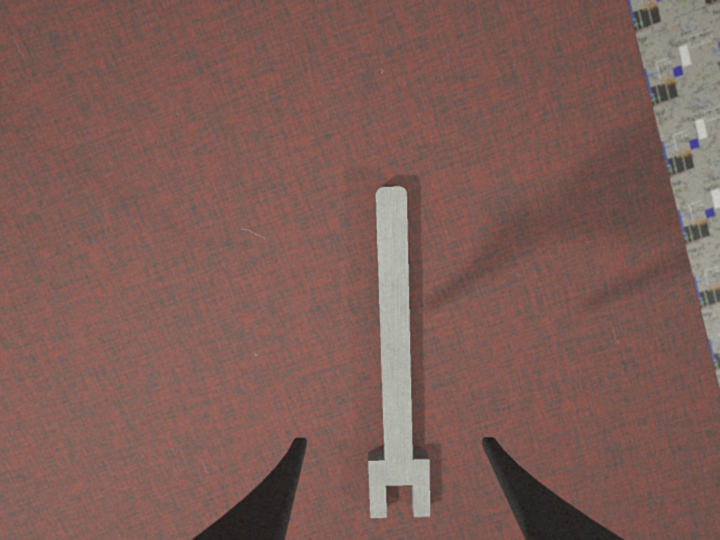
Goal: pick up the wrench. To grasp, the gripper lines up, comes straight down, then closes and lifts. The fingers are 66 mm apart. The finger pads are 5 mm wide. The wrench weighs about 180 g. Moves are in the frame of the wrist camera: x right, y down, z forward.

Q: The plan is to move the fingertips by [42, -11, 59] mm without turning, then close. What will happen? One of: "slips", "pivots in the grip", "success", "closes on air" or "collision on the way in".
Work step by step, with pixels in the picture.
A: Open fingertips: [403, 375] and [532, 374]
Their height above the table: 3 mm
Way in: a finger hits the wrench at [404, 381].
Answer: collision on the way in
